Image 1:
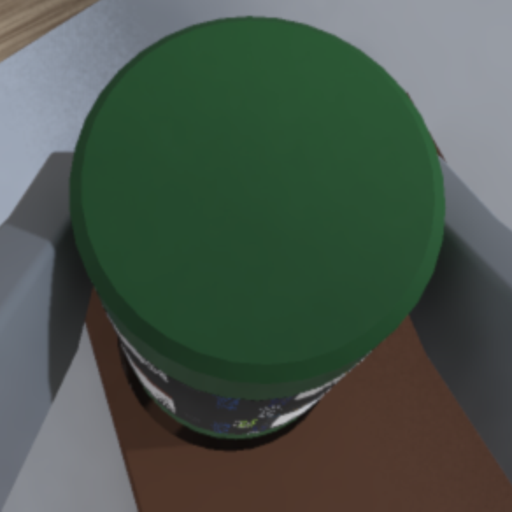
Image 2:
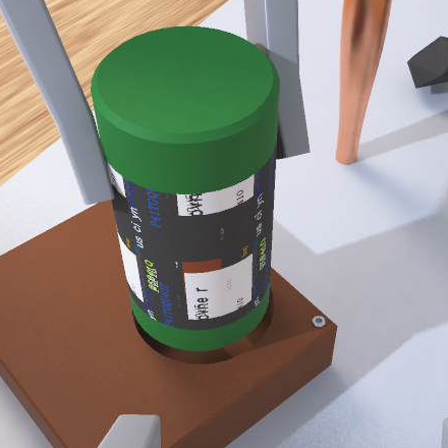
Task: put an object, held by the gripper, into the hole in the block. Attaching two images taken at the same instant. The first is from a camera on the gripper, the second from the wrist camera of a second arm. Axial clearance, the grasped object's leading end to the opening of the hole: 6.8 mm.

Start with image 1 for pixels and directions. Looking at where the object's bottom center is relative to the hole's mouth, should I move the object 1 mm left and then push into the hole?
Yes. It's already straight, so go ahead.
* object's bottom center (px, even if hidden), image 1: (232, 316)
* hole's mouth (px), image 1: (227, 324)
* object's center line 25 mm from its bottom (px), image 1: (236, 294)
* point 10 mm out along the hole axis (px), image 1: (229, 317)
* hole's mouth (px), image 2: (203, 303)
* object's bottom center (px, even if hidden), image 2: (200, 296)
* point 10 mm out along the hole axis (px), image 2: (202, 288)
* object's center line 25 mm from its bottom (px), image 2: (197, 255)
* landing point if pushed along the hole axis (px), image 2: (201, 306)
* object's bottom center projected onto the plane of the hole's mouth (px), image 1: (231, 321)
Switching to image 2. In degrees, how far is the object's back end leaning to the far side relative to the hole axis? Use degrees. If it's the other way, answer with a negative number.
0
